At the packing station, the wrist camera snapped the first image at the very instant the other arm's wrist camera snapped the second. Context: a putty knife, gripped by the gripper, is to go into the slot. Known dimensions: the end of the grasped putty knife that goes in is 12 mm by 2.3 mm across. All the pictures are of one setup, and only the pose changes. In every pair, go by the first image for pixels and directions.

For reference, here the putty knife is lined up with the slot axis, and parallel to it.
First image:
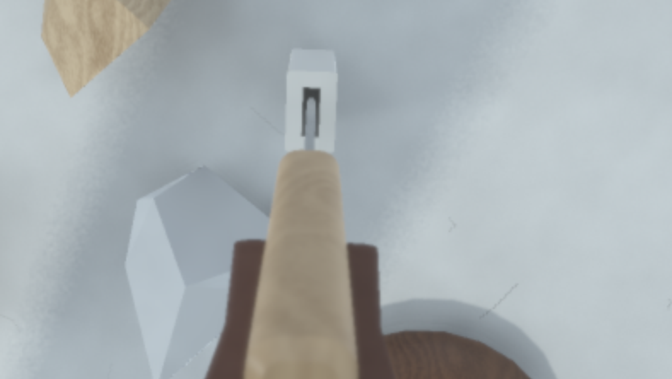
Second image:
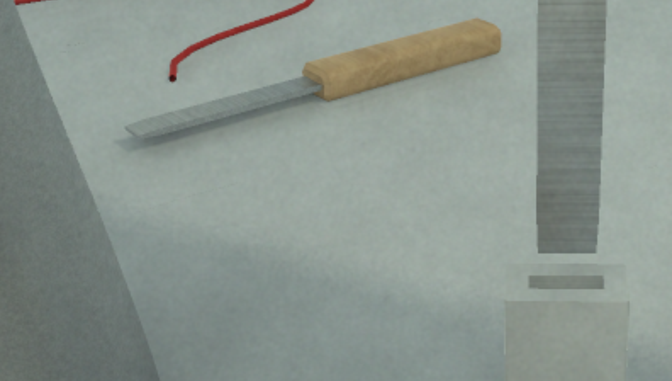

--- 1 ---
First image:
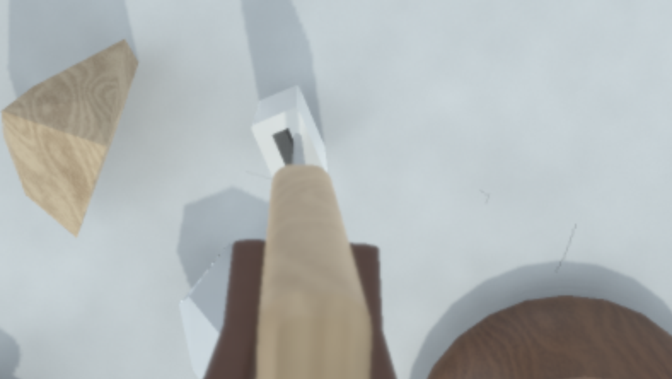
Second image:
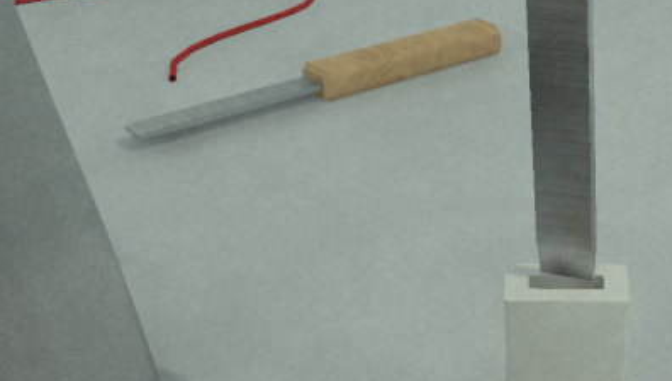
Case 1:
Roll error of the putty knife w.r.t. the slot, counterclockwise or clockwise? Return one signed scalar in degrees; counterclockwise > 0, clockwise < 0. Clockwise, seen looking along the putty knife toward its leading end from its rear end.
-25

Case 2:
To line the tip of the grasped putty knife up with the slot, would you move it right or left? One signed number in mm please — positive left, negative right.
+1.9
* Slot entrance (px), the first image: (290, 154)
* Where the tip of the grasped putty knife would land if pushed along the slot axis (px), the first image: (296, 152)

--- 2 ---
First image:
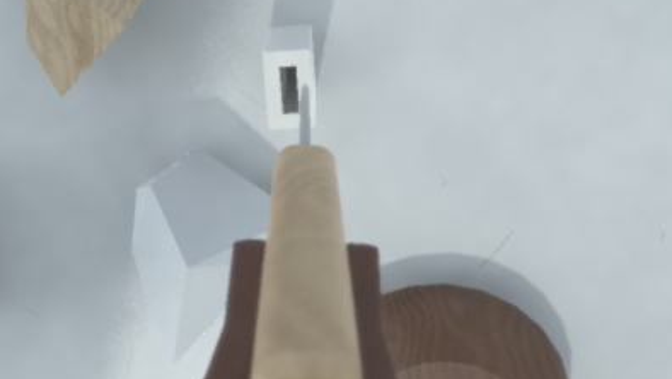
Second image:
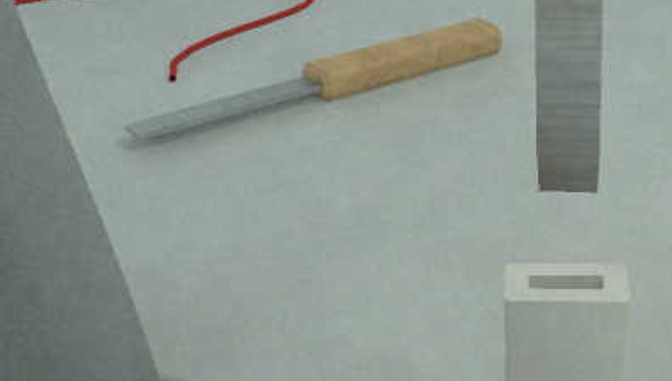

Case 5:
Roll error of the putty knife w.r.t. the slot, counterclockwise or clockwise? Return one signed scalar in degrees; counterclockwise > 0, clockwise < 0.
-6

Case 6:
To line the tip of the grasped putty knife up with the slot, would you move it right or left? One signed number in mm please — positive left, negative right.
+4.8
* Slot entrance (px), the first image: (289, 90)
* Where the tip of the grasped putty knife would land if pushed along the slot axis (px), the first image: (304, 89)
